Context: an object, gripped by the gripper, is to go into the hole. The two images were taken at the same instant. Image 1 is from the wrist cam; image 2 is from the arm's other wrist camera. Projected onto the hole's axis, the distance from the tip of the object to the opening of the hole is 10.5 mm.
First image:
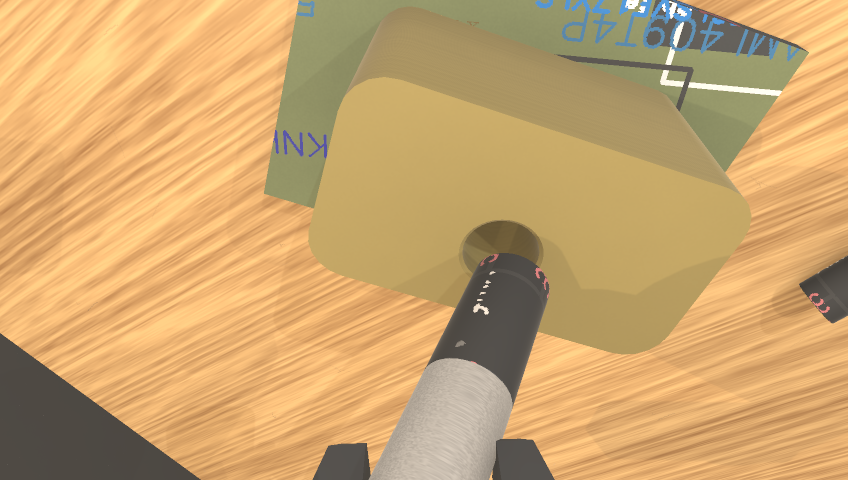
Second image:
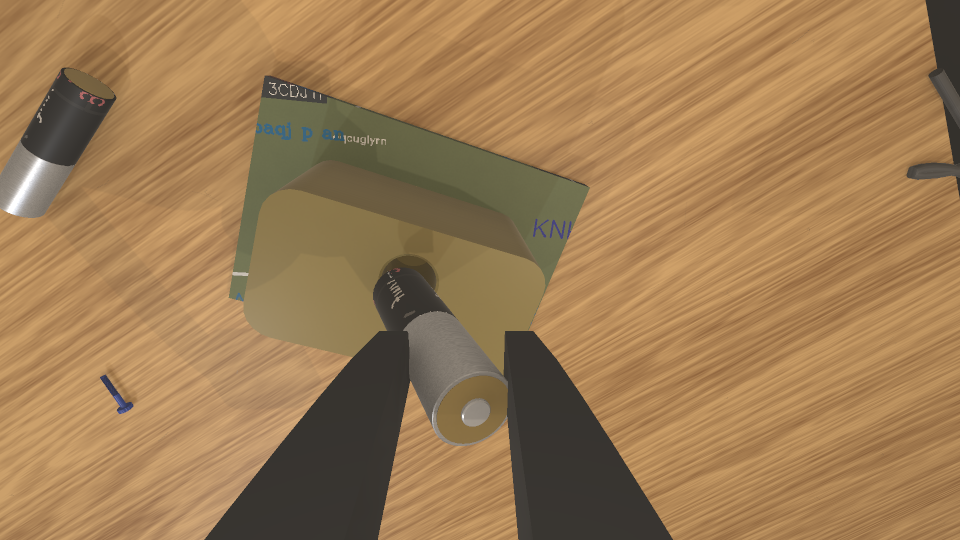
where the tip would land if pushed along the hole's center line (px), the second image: (402, 280)
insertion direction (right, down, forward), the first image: [0.07, -0.57, 0.82]
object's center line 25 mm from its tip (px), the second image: (421, 326)
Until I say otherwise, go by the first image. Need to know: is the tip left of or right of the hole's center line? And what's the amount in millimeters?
2.0 mm right
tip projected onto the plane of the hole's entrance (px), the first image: (509, 257)
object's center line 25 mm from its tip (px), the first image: (481, 357)
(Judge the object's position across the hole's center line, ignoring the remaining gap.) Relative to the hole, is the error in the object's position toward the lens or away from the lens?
Away from the lens
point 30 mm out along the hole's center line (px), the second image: (403, 322)
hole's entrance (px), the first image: (500, 255)
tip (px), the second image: (400, 293)
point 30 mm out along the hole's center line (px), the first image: (506, 339)
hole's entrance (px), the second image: (408, 282)
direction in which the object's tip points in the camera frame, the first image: [0.36, -0.55, 0.76]
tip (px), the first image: (511, 283)
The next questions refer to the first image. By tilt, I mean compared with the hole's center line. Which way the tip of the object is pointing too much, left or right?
It points too much to the right.
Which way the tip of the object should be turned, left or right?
It should be turned to the left.
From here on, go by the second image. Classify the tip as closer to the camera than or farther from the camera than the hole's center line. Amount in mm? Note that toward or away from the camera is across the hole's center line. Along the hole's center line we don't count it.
0.3 mm closer
